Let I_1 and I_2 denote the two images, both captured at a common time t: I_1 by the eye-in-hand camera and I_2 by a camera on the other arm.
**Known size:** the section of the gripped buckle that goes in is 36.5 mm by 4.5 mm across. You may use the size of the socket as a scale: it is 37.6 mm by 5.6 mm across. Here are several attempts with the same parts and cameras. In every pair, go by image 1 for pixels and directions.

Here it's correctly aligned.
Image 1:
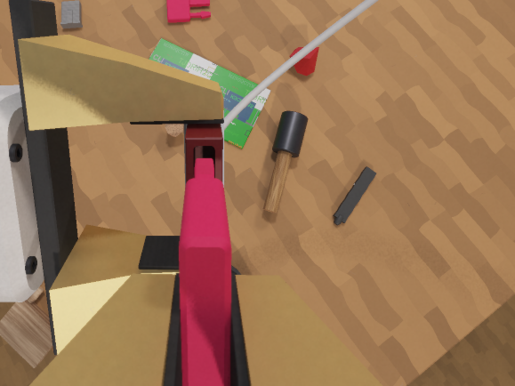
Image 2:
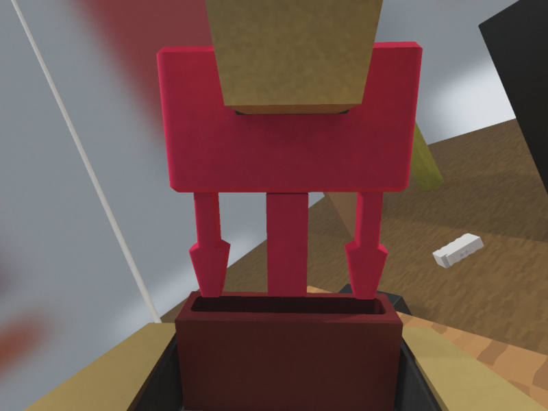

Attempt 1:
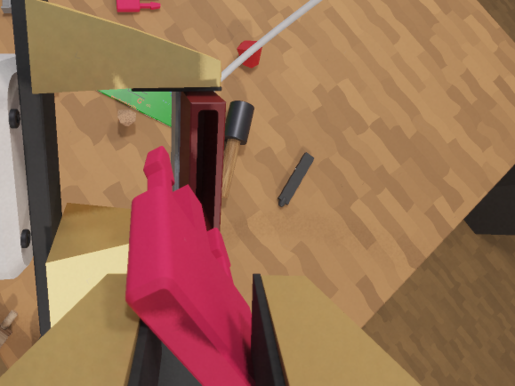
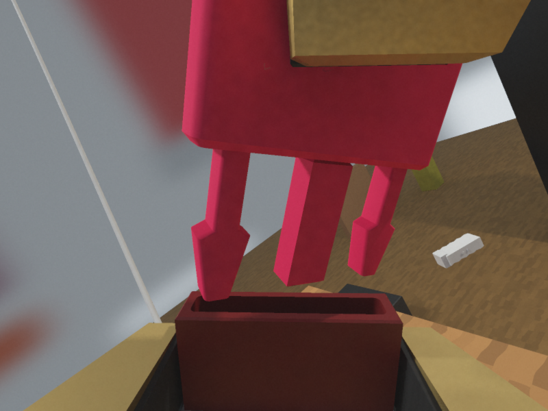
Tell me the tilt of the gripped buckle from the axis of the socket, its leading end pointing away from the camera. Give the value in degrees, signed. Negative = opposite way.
-9
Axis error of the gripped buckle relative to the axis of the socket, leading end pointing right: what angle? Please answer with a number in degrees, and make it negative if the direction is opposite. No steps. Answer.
6
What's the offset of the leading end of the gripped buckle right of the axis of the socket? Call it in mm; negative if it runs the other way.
-6.9
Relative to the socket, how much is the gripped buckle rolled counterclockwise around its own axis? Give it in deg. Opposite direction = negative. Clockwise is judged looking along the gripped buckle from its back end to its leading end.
31
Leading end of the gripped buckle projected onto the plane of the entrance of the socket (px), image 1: (182, 182)

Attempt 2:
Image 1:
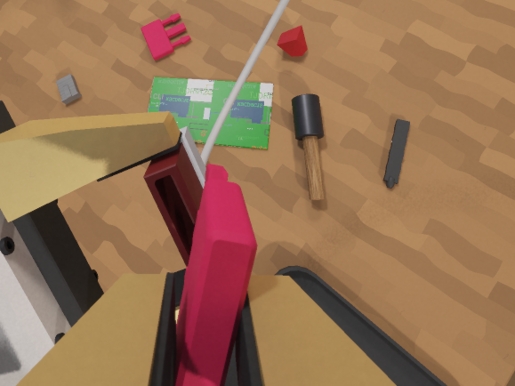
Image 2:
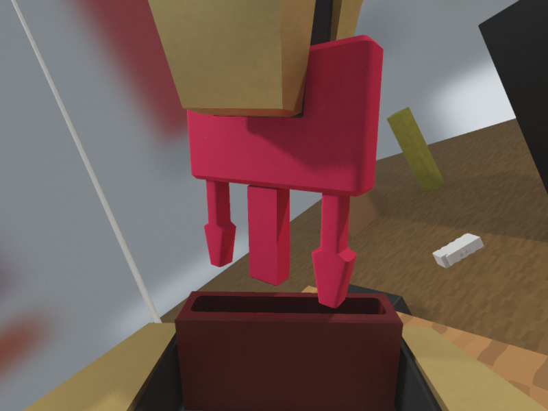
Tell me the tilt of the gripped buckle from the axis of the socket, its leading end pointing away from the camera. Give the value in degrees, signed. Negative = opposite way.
1
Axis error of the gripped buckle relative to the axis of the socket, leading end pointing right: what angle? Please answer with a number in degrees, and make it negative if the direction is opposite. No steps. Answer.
-2
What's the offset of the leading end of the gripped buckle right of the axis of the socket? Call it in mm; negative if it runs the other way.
3.1
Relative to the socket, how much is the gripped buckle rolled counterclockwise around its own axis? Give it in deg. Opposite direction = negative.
-34
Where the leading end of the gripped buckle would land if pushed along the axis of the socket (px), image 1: (204, 219)

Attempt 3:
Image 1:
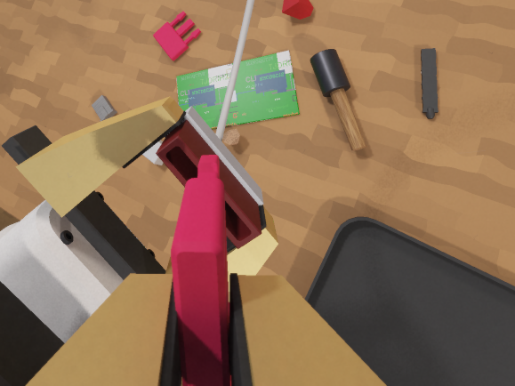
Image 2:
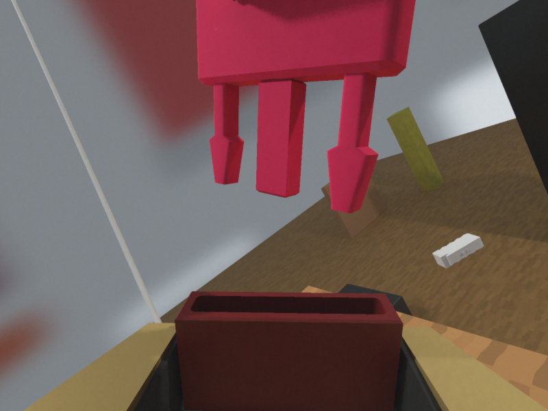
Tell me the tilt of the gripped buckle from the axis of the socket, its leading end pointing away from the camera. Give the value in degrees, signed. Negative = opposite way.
-2
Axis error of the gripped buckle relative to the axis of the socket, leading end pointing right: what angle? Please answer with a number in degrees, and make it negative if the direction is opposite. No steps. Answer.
-2
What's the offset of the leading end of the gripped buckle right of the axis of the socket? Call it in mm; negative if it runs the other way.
1.9
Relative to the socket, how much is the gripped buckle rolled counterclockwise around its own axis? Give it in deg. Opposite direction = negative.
-37
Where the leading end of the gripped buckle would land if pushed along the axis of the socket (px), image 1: (216, 181)

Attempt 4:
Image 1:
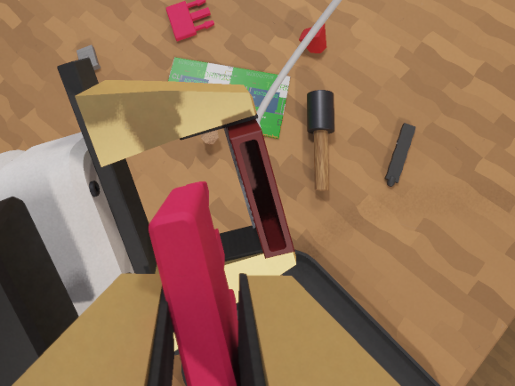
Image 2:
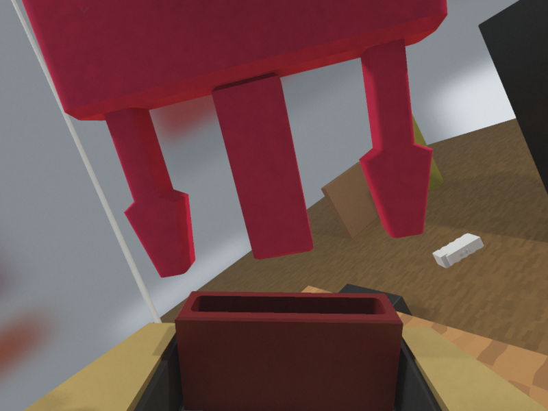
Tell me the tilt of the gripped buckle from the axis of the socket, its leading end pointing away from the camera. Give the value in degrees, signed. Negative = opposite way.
12
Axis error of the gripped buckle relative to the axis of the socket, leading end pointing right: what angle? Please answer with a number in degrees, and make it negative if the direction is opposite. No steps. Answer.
2
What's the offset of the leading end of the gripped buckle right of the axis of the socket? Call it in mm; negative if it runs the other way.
-16.4
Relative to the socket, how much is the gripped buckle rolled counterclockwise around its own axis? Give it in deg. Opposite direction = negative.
-2
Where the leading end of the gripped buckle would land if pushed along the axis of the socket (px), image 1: (211, 209)
